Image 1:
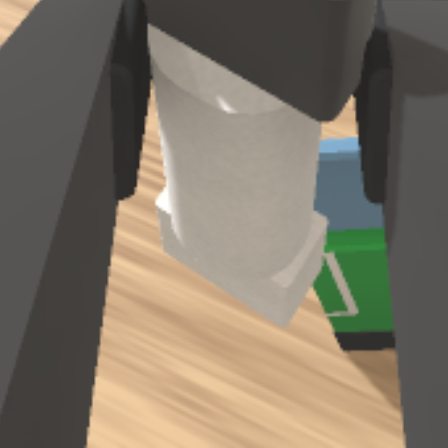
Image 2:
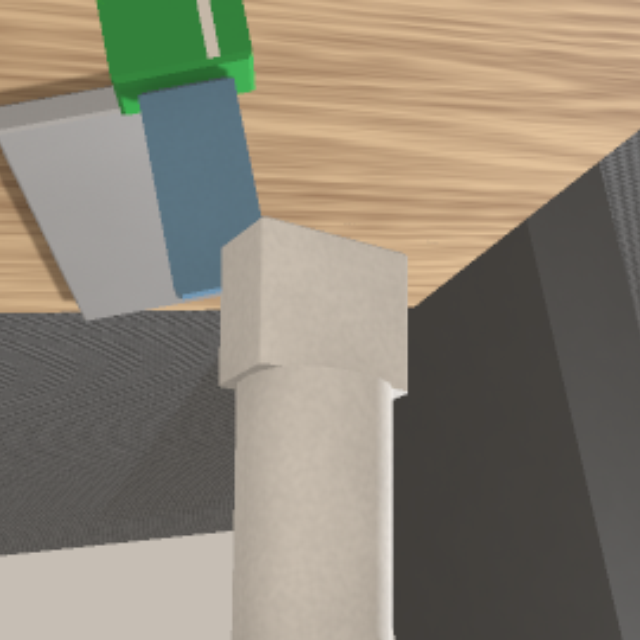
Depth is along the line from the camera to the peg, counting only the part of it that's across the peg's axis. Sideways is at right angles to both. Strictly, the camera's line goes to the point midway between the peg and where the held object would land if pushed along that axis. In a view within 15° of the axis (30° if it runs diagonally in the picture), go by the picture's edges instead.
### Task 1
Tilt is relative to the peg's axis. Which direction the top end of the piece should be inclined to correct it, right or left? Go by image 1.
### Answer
It should be inclined to the left.
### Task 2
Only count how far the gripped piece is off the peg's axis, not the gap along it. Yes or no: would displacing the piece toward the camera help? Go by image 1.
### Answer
No
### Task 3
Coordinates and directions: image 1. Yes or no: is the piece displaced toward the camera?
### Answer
Yes
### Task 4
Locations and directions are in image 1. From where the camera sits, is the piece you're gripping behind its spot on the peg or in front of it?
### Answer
In front
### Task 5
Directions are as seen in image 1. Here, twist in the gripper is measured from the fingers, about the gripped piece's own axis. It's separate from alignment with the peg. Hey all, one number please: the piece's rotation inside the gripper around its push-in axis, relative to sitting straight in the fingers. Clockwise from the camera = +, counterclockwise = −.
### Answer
32°
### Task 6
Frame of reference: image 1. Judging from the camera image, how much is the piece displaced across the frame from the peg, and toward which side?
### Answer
15.0 mm toward the left
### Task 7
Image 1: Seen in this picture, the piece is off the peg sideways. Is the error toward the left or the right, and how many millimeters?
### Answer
Toward the left, 15.0 mm
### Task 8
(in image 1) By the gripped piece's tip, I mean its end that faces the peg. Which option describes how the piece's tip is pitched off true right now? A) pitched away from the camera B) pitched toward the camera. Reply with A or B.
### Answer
A
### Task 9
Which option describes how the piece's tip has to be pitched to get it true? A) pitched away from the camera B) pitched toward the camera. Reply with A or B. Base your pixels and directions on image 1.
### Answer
B
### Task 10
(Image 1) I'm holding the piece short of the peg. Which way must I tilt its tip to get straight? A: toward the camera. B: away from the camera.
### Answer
A
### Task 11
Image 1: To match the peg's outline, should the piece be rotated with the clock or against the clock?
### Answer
against
